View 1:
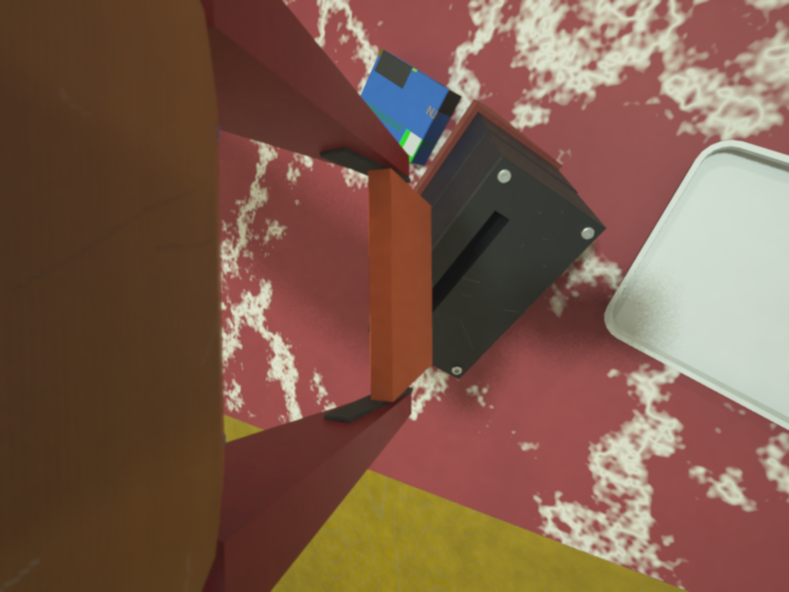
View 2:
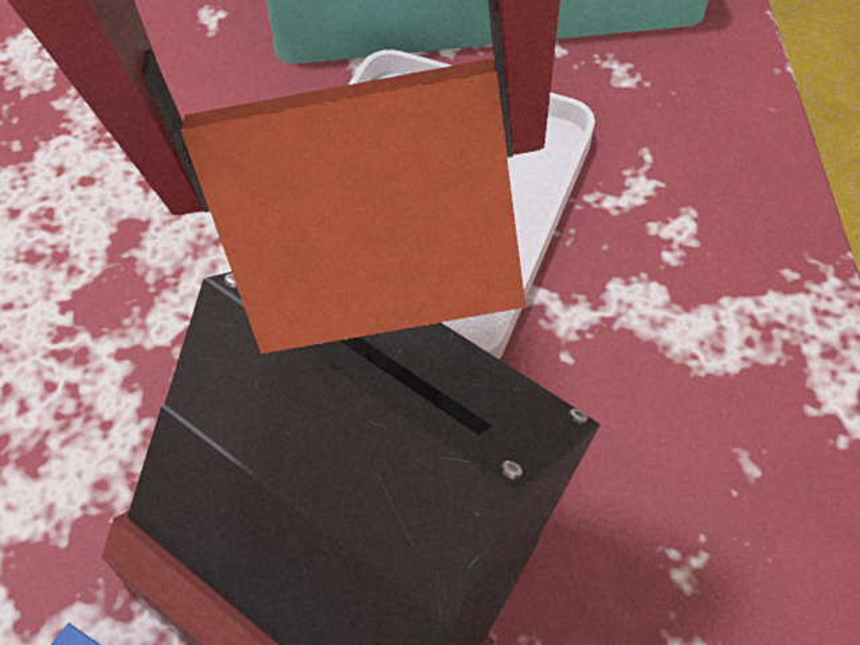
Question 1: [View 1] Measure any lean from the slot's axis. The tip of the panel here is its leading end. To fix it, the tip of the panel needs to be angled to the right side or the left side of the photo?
It needs to be angled to the left side.
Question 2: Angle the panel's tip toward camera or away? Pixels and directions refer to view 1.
toward
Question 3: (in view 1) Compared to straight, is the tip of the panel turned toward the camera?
No
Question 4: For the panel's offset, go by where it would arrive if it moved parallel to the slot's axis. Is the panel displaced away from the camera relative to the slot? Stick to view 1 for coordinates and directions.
No
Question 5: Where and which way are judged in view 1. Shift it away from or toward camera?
Away
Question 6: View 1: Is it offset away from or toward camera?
Toward
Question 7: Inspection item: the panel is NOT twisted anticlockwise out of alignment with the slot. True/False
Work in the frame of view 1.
False
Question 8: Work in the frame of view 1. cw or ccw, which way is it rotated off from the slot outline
ccw
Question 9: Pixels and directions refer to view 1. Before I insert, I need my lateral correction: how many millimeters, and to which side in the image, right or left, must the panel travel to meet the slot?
13.3 mm, right
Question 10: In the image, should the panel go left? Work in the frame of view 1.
No
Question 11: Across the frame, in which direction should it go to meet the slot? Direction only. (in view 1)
right
